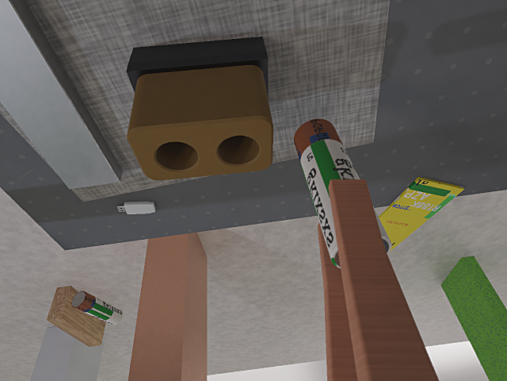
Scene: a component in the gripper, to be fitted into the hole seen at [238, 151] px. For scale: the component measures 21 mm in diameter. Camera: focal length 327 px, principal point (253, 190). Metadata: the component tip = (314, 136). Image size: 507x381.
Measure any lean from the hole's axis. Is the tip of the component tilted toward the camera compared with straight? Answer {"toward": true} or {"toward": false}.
{"toward": false}
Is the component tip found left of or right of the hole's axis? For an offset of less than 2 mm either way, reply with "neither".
Right
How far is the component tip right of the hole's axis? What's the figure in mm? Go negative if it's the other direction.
+39.1
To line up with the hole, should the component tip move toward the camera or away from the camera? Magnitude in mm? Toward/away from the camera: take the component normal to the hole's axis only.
3.2 mm away
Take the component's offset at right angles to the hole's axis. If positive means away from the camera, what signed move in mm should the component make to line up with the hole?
+3.2 mm
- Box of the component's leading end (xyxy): [293, 118, 335, 153]
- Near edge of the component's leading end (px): (312, 118)
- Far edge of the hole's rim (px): (243, 164)
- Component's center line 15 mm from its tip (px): (321, 155)
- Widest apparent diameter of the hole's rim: 41 px
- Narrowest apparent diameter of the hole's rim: 28 px
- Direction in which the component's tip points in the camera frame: [-0.10, -0.70, 0.71]
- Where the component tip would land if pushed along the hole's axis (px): (313, 132)
